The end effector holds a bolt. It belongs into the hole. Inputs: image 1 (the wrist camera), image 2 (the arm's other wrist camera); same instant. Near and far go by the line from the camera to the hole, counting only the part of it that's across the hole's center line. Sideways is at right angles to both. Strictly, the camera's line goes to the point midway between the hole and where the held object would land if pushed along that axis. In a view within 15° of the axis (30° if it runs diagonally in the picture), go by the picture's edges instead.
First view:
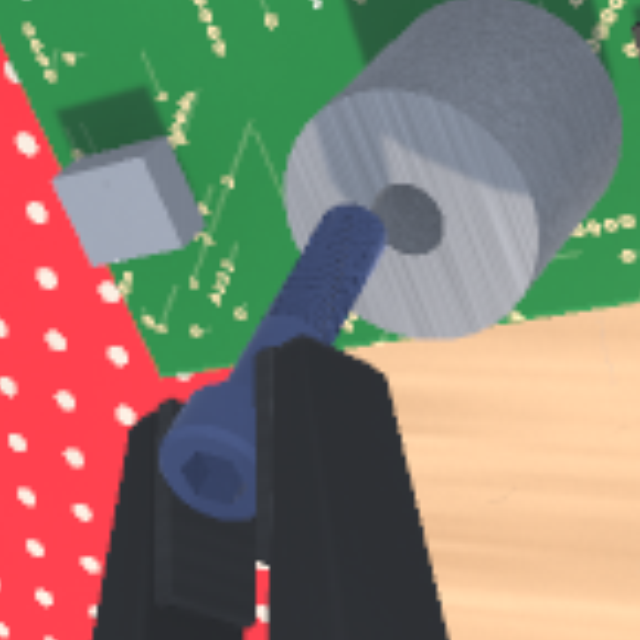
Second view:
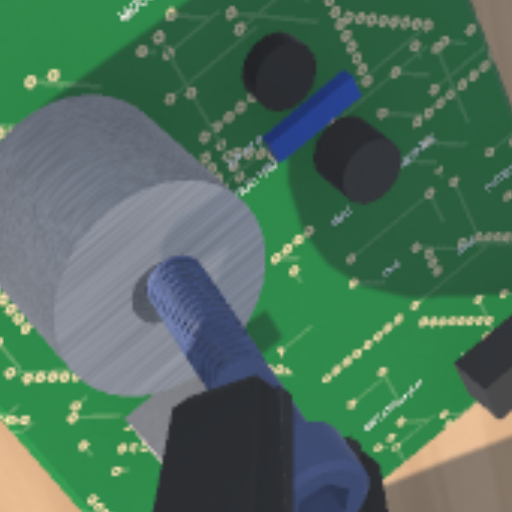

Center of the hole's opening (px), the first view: (407, 219)
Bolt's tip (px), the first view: (354, 231)
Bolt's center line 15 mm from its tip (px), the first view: (279, 363)
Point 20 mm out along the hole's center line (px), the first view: (275, 364)
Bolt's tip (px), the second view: (174, 279)
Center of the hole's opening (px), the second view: (162, 292)
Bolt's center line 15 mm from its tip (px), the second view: (253, 401)
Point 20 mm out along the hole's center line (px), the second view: (290, 422)
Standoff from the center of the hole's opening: 3 mm
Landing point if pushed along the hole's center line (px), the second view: (157, 263)
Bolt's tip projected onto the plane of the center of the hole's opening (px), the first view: (371, 213)
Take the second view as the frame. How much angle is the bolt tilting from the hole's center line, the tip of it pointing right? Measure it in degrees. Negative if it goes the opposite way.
8
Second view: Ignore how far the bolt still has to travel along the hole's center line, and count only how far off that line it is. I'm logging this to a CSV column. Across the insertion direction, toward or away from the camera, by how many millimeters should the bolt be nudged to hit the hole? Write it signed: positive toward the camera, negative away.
-2
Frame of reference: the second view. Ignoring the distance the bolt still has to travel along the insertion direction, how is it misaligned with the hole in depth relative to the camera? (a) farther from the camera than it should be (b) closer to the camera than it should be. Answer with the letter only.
b
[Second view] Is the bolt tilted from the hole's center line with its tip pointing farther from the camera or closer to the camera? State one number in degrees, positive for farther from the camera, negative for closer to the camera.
-2
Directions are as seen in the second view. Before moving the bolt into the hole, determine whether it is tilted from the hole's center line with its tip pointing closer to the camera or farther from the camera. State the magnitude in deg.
2° closer
